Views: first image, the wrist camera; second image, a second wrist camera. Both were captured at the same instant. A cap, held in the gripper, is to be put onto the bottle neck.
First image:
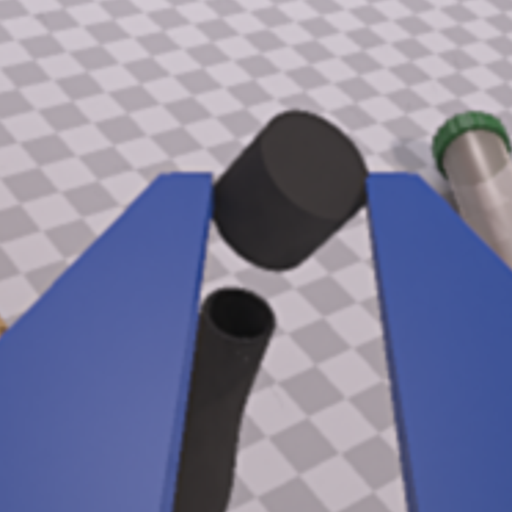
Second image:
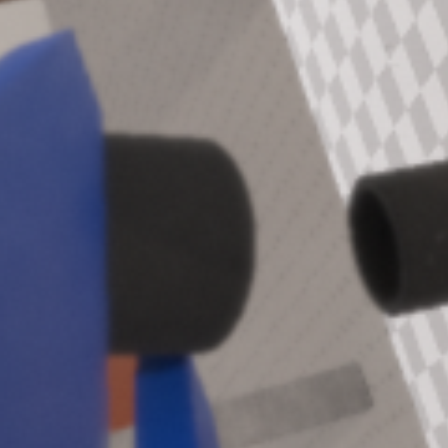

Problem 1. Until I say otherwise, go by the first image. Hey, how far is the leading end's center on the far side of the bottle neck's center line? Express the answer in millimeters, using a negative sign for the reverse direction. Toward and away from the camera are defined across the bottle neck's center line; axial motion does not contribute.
7
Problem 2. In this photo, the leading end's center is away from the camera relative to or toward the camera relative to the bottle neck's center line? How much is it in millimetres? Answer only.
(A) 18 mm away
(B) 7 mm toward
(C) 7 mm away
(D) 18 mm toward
C
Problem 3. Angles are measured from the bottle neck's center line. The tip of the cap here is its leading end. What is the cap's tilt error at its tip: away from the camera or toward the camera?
The tip is off by 7° away from the camera.
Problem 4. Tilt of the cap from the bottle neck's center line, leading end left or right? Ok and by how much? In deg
Left, 18 degrees
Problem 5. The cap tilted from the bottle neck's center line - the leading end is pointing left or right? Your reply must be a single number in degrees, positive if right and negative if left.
-18
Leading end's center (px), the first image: (261, 219)
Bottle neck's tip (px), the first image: (239, 314)
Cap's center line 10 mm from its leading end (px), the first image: (299, 181)
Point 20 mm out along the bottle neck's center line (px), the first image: (275, 211)
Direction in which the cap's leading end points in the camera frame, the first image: [-0.51, 0.51, 0.69]
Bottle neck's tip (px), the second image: (375, 246)
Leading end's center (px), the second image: (200, 244)
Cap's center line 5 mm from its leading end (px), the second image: (145, 243)
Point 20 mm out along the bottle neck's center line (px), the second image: (130, 297)
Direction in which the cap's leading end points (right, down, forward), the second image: [0.86, 0.15, 0.49]
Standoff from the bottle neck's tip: 12 mm
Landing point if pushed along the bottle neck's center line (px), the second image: (339, 216)
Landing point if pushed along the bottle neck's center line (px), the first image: (241, 279)
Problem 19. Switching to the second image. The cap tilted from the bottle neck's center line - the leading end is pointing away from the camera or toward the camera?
Away
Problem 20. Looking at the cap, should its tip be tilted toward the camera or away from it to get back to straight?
toward
